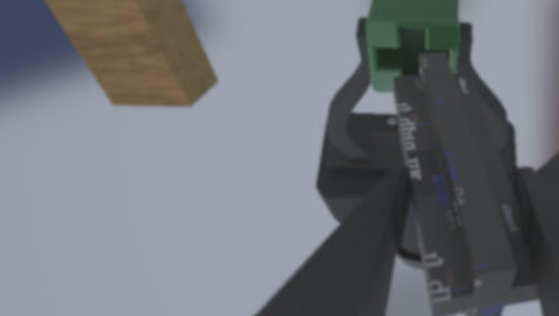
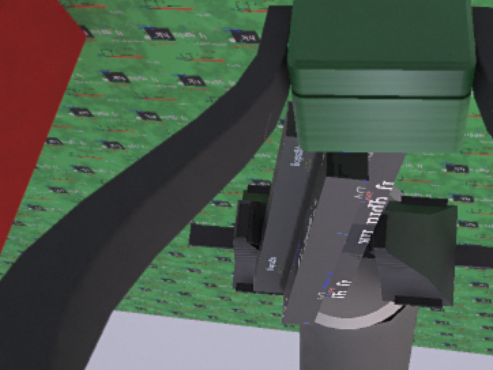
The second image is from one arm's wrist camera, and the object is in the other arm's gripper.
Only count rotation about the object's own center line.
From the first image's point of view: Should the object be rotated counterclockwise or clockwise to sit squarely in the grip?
Counterclockwise

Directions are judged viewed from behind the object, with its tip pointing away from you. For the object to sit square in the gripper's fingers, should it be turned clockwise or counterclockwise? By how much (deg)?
5 degrees counterclockwise
